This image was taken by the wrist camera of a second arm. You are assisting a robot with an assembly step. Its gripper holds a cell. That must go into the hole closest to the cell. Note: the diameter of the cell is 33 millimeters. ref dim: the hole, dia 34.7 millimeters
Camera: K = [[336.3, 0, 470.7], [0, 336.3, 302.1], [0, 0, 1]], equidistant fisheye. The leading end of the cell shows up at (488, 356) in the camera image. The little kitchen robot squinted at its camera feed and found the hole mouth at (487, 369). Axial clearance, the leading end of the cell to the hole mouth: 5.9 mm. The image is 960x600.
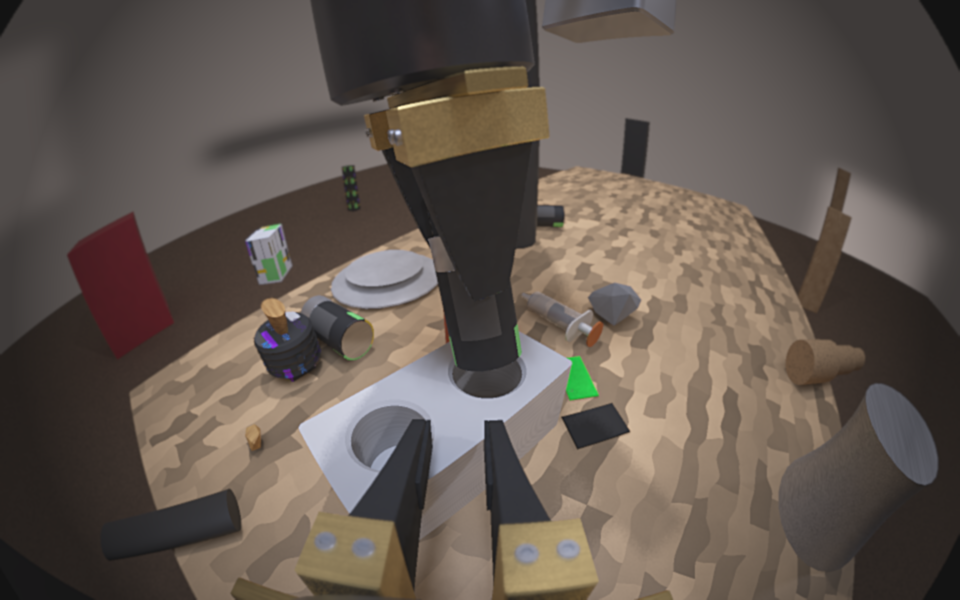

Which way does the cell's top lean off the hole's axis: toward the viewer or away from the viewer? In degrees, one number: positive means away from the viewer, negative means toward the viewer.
19
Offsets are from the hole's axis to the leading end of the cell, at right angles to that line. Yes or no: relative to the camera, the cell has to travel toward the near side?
Yes
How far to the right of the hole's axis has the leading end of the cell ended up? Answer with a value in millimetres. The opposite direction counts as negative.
0.5
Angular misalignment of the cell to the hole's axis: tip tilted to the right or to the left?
Right
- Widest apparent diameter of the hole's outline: 70 px
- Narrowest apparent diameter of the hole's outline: 49 px
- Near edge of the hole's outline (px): (486, 395)
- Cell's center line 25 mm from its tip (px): (479, 307)
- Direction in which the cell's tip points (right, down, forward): [0.19, 0.96, 0.23]
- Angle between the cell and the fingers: 22 deg
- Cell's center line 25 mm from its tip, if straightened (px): (488, 314)
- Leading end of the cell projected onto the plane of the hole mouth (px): (488, 365)
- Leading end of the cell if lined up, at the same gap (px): (487, 360)
